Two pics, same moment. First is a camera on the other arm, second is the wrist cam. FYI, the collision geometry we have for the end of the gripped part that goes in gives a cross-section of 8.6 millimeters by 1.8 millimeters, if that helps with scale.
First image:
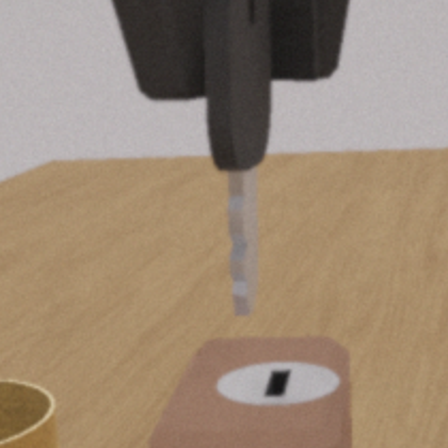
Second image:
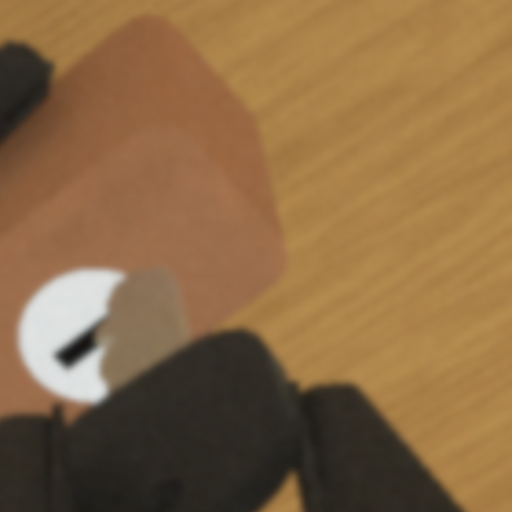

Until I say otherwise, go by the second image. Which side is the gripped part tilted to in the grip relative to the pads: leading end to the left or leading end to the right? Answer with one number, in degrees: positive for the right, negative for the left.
-3
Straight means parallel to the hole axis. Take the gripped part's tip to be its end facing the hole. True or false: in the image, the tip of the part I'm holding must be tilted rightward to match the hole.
True
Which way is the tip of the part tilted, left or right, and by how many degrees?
Left, 3 degrees
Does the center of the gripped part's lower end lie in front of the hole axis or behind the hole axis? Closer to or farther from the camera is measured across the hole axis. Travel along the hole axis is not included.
In front
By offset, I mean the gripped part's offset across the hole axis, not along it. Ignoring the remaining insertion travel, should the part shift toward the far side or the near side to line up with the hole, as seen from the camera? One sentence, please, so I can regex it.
It should shift toward the far side.
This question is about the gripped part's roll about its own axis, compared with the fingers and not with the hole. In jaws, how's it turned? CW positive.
-29°
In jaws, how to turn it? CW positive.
+29°
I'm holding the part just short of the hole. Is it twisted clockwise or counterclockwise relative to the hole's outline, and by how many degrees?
Clockwise, 5 degrees.
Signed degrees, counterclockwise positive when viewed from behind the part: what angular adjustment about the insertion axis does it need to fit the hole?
+5
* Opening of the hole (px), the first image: [277, 382]
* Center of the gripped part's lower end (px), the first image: [244, 313]
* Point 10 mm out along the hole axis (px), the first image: [273, 302]
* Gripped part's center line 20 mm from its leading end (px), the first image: [242, 153]
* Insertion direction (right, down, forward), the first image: [0.07, 0.95, 0.30]
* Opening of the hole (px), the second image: [94, 336]
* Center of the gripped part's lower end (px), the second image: [130, 283]
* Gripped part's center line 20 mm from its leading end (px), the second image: [150, 396]
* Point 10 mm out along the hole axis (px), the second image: [95, 389]
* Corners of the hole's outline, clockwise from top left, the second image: [50, 355], [122, 300], [139, 317], [66, 371]
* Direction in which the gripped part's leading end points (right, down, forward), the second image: [-0.07, -0.40, 0.91]
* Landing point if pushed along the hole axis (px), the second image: [128, 253]
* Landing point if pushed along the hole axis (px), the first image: [247, 360]
